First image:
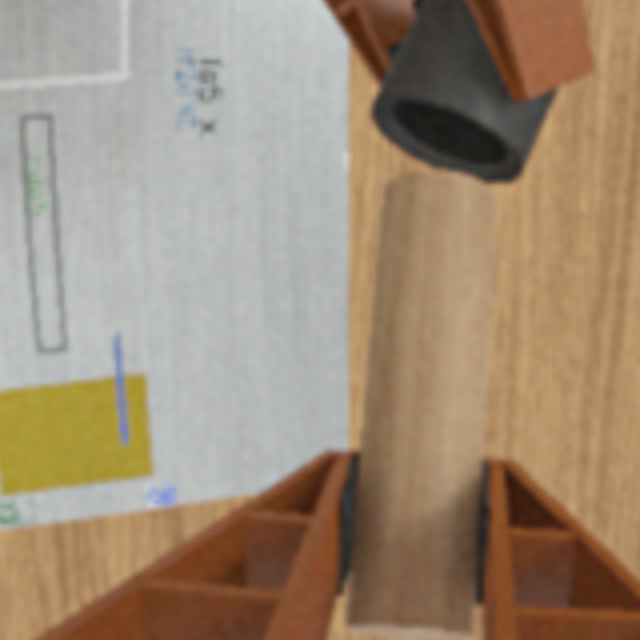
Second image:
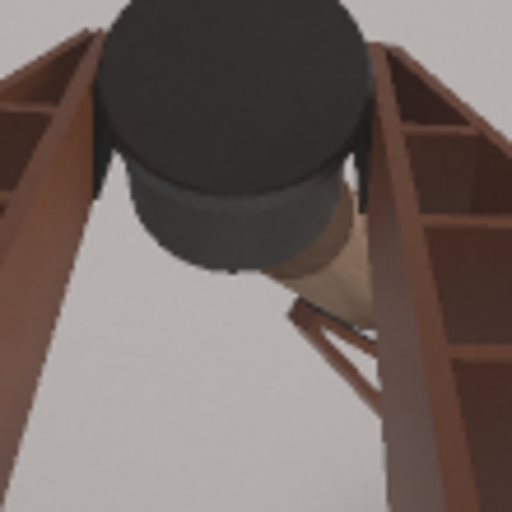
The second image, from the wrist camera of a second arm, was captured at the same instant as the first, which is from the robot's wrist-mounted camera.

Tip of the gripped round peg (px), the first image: (438, 197)
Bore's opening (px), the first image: (445, 141)
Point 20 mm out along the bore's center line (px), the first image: (393, 258)
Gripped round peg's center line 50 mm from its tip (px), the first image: (414, 552)
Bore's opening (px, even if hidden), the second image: (235, 174)
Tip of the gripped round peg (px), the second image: (291, 216)
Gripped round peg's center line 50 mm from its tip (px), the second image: (362, 275)
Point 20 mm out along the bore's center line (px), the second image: (235, 241)
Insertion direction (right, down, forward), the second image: [0.00, -0.55, -0.83]
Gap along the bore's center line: 11.0 mm
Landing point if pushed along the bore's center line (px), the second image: (294, 177)
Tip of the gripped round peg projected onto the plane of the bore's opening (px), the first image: (468, 132)
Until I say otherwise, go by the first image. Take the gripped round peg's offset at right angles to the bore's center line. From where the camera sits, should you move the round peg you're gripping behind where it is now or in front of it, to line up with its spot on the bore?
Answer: Behind
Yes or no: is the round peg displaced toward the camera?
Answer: Yes
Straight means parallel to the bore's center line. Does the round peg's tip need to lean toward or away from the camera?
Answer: It needs to lean toward the camera.
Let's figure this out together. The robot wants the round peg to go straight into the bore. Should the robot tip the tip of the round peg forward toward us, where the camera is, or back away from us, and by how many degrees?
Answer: Forward toward us, 10 degrees.
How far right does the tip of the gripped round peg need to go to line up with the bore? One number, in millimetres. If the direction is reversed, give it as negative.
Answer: -2.4
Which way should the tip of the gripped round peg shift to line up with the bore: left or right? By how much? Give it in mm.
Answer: Left, 2.4 mm
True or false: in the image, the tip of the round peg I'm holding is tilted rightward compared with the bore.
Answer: False
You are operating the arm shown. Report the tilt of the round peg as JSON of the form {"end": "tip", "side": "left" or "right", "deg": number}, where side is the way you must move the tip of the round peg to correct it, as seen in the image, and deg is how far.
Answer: {"end": "tip", "side": "right", "deg": 17}
